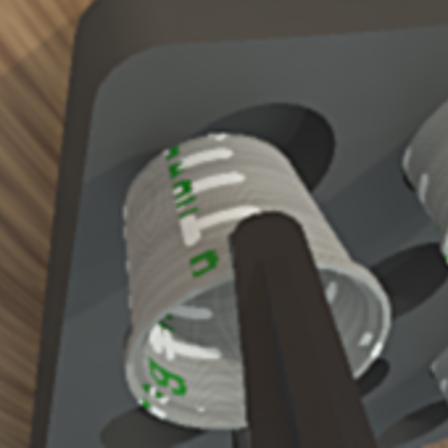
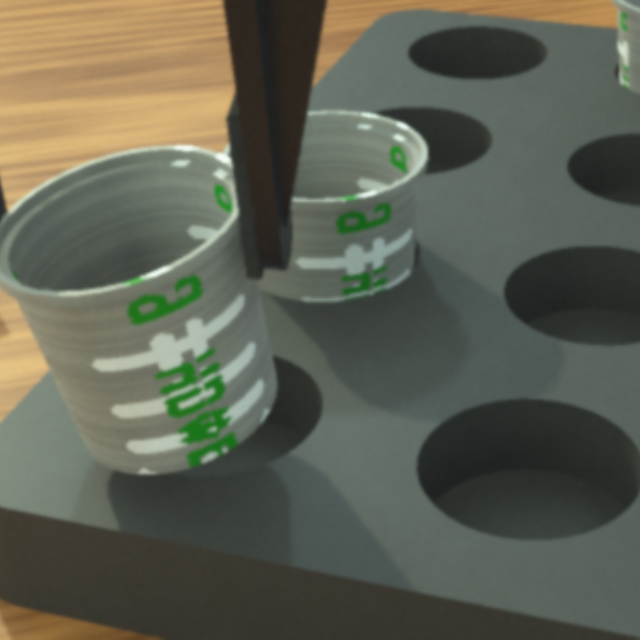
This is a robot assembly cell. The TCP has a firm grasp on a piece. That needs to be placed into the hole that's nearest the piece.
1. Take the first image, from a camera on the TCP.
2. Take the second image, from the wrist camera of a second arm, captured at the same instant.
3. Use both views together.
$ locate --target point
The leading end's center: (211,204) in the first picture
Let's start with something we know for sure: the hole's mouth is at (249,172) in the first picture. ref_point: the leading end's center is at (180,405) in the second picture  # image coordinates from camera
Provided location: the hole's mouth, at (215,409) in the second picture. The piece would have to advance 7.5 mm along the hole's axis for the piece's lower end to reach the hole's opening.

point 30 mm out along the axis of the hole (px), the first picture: (310,295)
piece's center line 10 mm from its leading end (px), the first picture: (224,241)
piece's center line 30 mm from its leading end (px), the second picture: (128,247)
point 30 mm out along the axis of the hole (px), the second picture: (202,248)
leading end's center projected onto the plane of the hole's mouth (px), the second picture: (184,444)
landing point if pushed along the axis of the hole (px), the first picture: (199,175)
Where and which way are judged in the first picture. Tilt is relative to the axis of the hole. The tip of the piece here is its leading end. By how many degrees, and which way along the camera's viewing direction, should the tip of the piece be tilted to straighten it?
10° toward the camera
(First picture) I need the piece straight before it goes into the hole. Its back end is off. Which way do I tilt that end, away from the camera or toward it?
Away from the camera.
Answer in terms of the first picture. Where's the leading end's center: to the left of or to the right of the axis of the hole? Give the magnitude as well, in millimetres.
left, 9 mm
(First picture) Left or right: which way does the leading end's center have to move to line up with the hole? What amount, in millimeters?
right, 9 mm
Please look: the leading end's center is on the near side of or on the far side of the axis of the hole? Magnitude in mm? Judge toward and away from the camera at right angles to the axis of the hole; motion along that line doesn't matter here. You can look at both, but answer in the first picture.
near side, 5 mm
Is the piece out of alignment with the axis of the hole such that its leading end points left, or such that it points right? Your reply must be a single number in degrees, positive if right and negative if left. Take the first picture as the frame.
3
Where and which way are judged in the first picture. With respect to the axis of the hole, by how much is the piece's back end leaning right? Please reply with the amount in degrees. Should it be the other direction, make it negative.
-3
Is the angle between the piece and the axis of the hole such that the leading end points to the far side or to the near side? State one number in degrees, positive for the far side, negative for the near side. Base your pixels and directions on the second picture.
3
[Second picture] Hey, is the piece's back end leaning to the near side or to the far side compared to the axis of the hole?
near side
